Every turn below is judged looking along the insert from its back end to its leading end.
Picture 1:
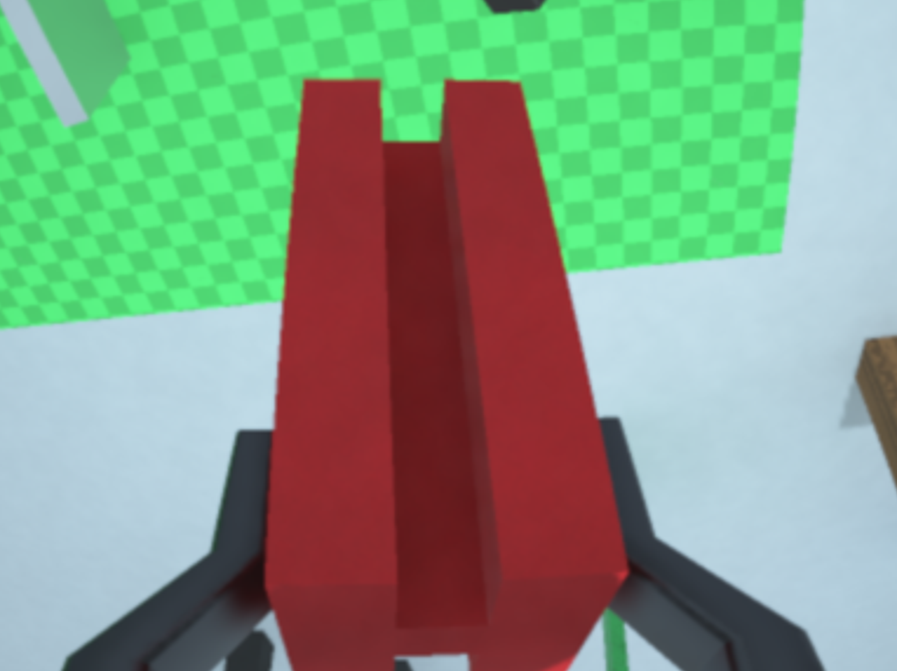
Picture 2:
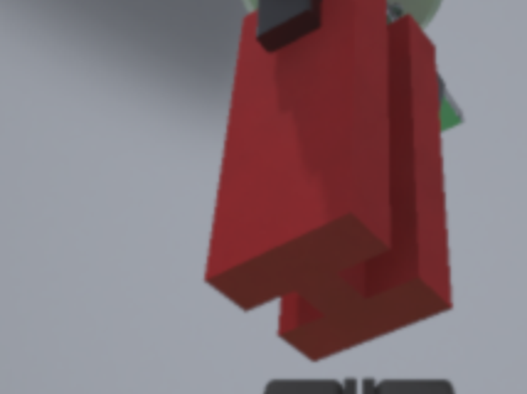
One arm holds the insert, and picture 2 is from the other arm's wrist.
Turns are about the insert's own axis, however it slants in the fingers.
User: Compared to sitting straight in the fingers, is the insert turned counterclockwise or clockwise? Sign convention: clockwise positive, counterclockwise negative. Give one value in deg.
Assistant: 4
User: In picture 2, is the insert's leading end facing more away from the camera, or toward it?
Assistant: toward
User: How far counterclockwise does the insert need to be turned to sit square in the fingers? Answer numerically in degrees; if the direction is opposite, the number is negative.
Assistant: 4
